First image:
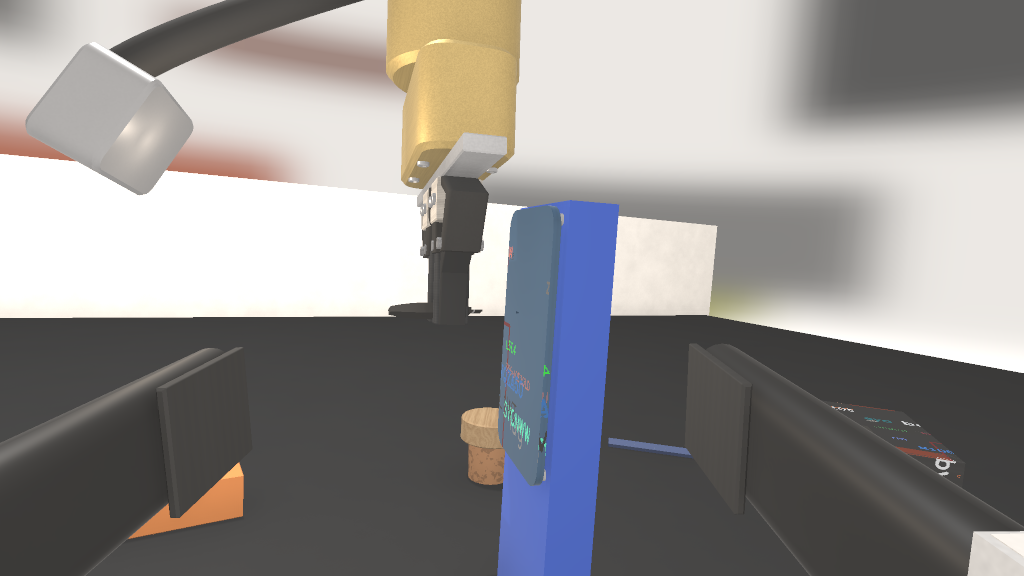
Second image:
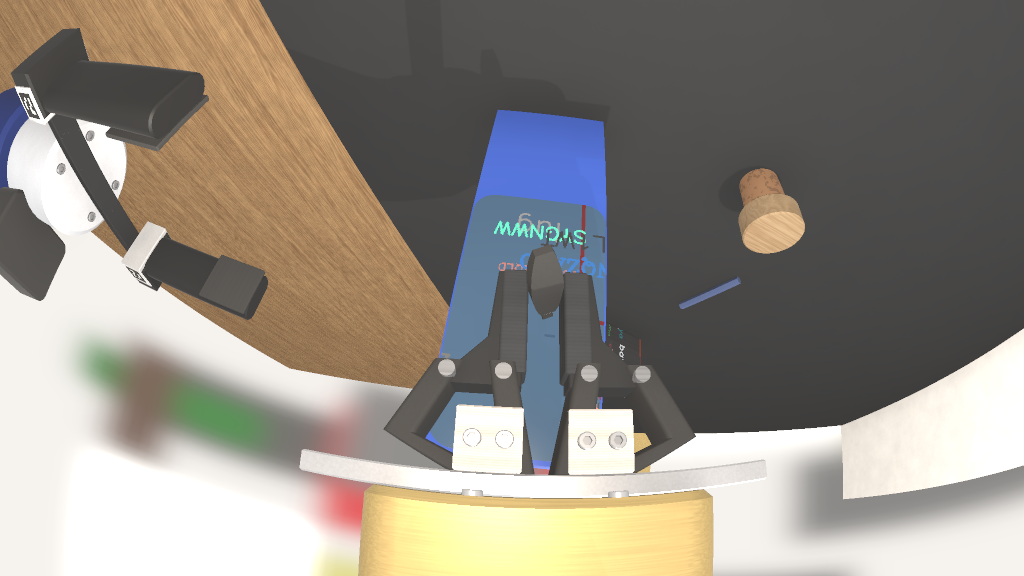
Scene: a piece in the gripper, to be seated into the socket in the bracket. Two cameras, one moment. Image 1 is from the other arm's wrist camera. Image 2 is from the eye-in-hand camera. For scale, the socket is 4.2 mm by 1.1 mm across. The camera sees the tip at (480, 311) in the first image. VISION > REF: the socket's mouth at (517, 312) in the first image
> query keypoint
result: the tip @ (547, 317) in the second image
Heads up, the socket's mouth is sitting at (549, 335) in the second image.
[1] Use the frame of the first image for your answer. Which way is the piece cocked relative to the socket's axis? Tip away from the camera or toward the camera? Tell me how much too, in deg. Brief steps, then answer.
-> If it were straight, the piece would be seen about 77° from end-on
It's seen about 70° from end-on
Its tail end leans 77 - 70 = 7° toward the camera, so its tip points away from the camera
Final answer: away, 7°

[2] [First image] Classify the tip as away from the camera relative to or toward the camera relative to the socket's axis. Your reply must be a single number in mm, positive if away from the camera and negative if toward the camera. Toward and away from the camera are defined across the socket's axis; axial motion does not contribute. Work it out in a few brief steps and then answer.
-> The first image: tip at (480, 311), socket at (517, 312)
The second image: tip at (547, 317), socket at (549, 335)
Let g be the gap along the axis, d the offset away from the first image's camera, and s the offset downward in the first image
s ≈ -0.1 mm
In the first image it looks 16.4 mm out along the axis: 0.96 g + 0.29 d = 16.4
In the second image it looks -2.5 mm across the axis (right is positive): 0.96 d - 0.29 s = -2.5
Solving: g = 17.9 mm, d = -2.6 mm
Final answer: -2.6

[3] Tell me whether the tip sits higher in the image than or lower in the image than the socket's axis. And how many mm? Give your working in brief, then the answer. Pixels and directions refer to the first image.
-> Tip at (480, 311), socket at (517, 312)
Gap along the axis ≈ 17.9 mm
Pushed straight in, it lands at (519, 312)
Its miss has a component of 0.2 px up in the image
Scale that way ≈ 2.17 px/mm
Offset = 0.2 / 2.17 = 0.1 mm
Final answer: higher, 0.1 mm

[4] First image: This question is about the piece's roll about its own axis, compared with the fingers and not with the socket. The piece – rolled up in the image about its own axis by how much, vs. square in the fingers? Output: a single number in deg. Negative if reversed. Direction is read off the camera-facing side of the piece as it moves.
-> 20

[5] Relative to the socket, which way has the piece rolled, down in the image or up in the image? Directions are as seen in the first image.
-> up

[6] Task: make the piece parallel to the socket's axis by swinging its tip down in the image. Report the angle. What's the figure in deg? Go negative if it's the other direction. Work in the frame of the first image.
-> 1

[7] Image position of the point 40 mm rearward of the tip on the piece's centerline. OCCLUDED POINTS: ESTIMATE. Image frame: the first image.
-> (391, 310)

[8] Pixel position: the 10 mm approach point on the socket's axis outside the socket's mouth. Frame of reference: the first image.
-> (496, 312)

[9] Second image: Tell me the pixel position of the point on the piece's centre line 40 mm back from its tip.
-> (543, 252)

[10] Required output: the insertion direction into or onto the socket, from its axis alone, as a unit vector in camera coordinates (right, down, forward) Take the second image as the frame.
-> [-0.02, 0.47, 0.88]

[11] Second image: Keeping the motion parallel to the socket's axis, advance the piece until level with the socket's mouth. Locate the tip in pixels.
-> (542, 336)

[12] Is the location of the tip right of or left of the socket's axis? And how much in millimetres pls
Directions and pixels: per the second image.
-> left, 2.6 mm

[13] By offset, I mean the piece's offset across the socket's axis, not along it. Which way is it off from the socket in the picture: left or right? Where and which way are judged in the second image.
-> Left
